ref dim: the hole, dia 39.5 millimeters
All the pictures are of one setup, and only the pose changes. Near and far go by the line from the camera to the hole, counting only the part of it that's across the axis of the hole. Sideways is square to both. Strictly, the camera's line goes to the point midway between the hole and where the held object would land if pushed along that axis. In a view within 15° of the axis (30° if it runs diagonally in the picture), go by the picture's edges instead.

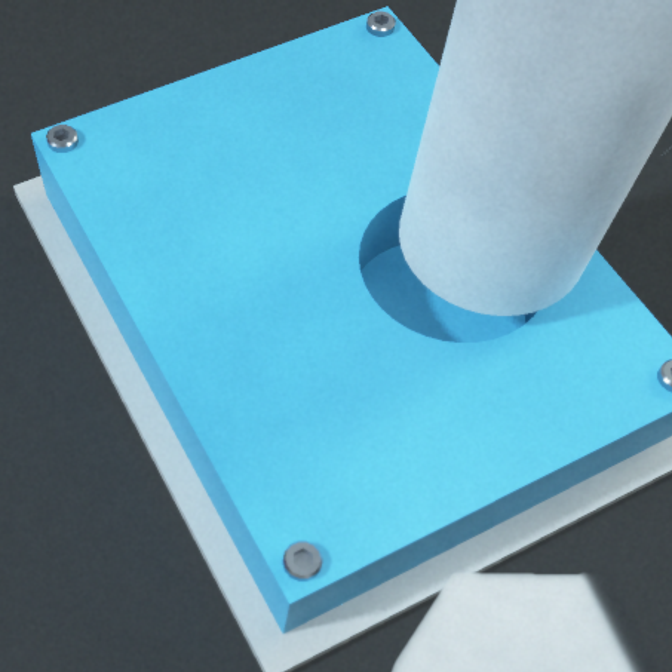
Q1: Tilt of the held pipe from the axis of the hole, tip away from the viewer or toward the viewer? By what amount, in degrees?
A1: 0 deg

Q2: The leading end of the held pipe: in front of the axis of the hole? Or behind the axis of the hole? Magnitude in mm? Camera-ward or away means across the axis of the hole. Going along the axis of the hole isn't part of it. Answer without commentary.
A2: 3.7 mm behind

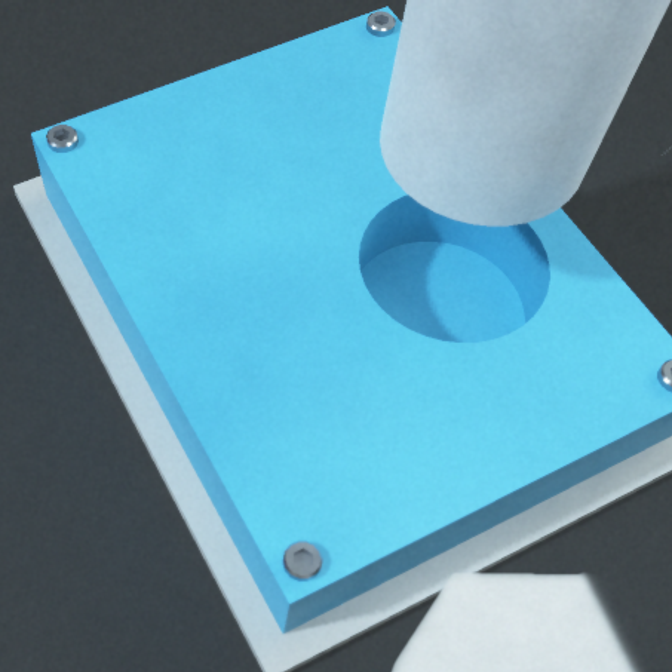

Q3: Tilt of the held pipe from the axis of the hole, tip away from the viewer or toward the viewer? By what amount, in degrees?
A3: 0 deg

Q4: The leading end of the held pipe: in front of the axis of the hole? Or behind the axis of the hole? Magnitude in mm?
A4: 4.8 mm behind

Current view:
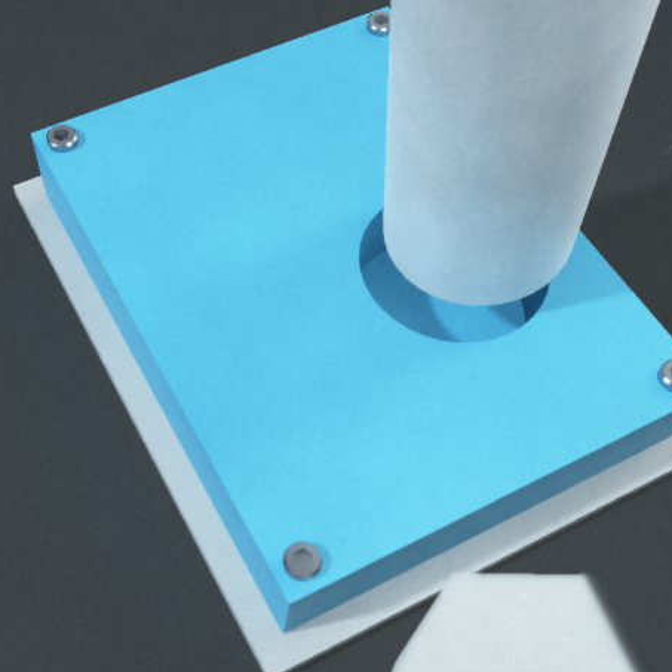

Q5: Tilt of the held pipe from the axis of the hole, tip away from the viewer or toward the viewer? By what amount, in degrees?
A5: 6 deg away

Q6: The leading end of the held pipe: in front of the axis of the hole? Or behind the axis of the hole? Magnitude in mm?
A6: 4.3 mm behind

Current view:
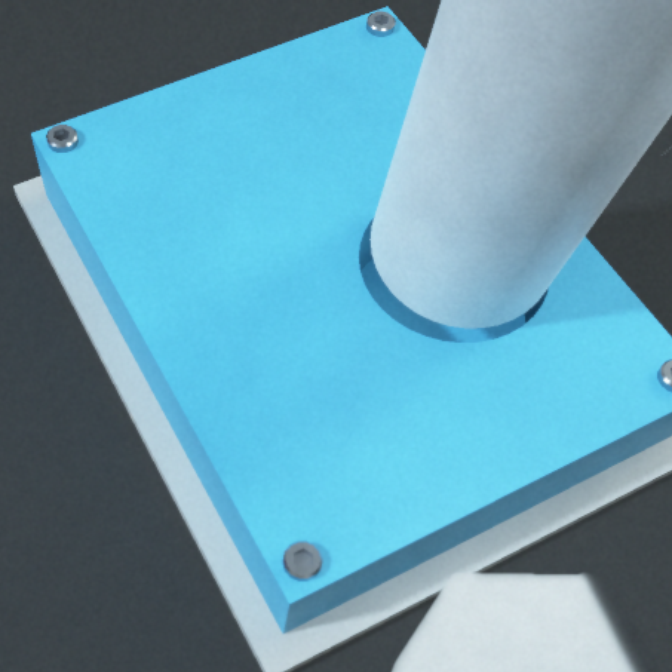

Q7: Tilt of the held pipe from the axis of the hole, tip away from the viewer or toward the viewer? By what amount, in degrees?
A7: 6 deg away

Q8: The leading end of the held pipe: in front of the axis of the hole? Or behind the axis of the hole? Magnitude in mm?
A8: 0.7 mm behind

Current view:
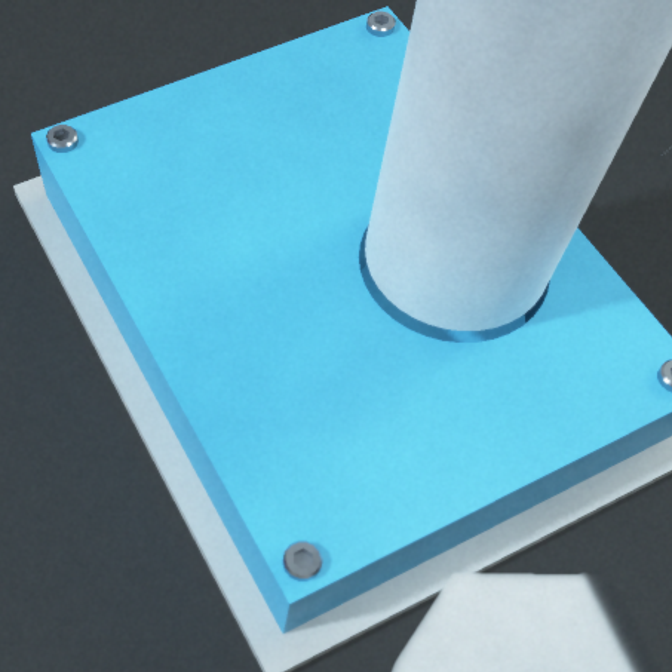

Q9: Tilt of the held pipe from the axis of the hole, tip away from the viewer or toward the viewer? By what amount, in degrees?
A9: 0 deg

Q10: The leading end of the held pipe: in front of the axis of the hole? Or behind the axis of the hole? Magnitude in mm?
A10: 0.0 mm

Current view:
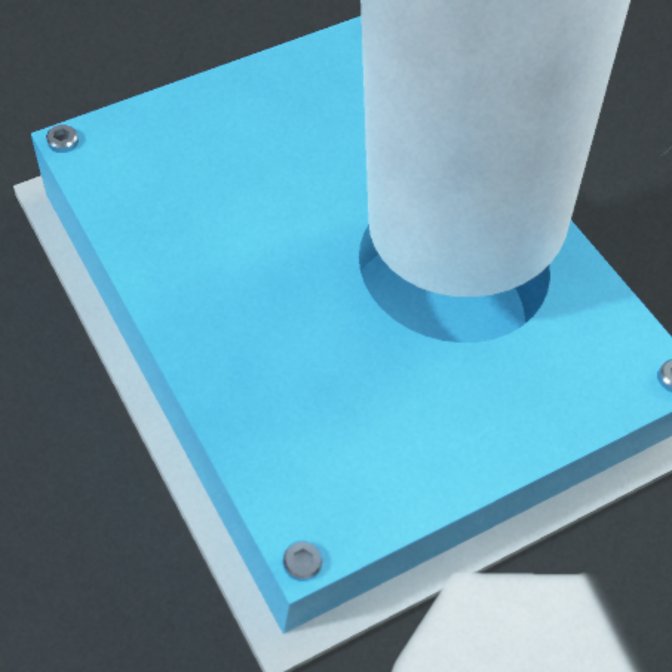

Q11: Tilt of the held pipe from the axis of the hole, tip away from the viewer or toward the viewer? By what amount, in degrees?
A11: 5 deg away

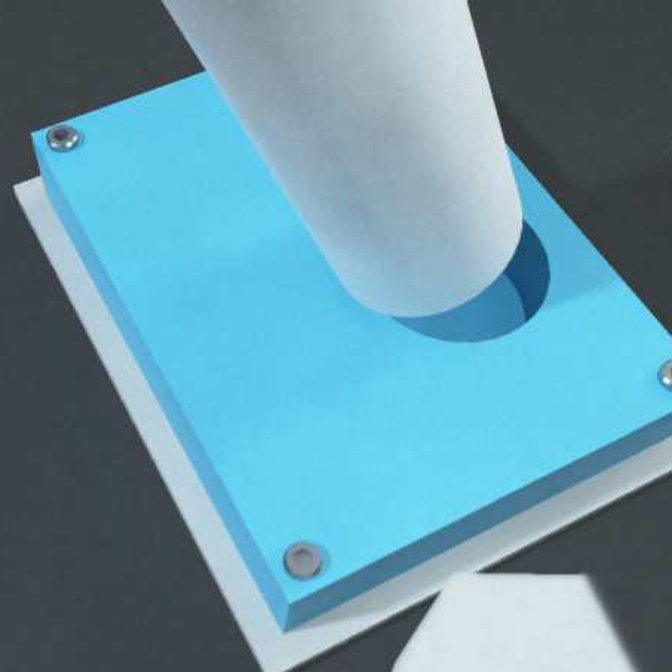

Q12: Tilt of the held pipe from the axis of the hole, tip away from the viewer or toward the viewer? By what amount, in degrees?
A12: 12 deg away

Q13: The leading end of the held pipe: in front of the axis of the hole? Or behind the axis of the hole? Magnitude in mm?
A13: 3.3 mm in front

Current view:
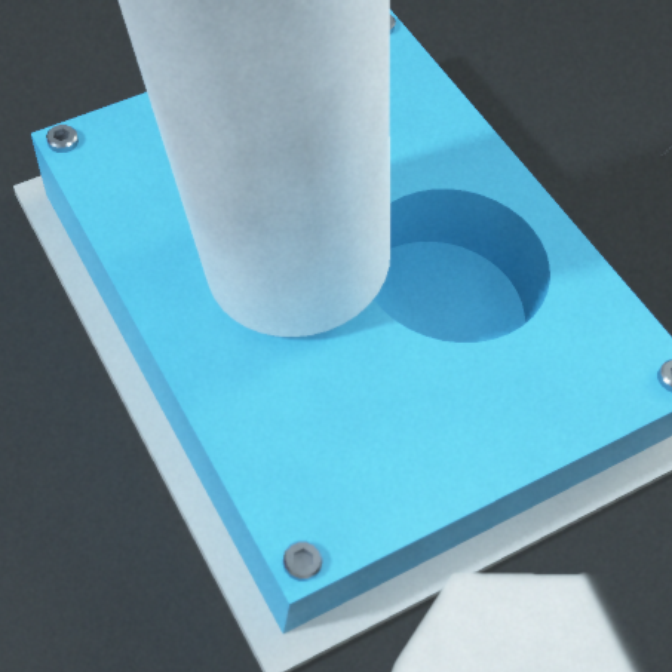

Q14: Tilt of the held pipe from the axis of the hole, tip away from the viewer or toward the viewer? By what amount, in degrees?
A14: 4 deg away

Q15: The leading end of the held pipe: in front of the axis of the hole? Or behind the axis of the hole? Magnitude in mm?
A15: 9.6 mm in front
